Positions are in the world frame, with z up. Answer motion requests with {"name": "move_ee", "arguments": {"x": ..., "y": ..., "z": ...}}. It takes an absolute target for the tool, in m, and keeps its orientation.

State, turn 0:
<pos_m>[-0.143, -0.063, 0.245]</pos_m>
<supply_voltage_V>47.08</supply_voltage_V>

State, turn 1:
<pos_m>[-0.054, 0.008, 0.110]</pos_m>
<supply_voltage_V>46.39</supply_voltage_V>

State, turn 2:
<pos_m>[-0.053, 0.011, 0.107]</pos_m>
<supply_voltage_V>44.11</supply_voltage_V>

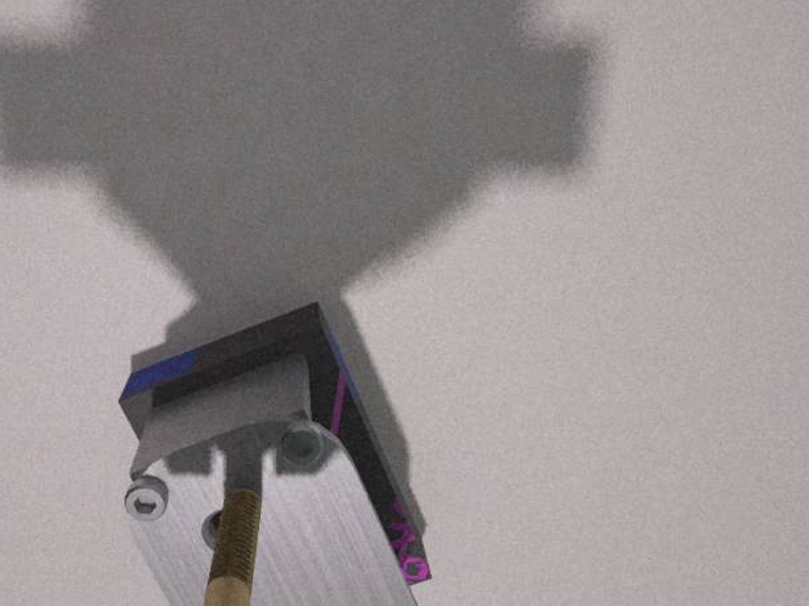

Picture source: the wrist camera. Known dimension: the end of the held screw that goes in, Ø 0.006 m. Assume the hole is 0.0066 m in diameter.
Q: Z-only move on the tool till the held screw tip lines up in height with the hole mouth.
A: {"name": "move_ee", "arguments": {"x": -0.053, "y": 0.011, "z": 0.107}}

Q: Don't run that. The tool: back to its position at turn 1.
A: {"name": "move_ee", "arguments": {"x": -0.054, "y": 0.008, "z": 0.110}}

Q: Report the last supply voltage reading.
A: 44.11 V

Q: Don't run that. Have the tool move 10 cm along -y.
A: {"name": "move_ee", "arguments": {"x": -0.053, "y": -0.089, "z": 0.107}}
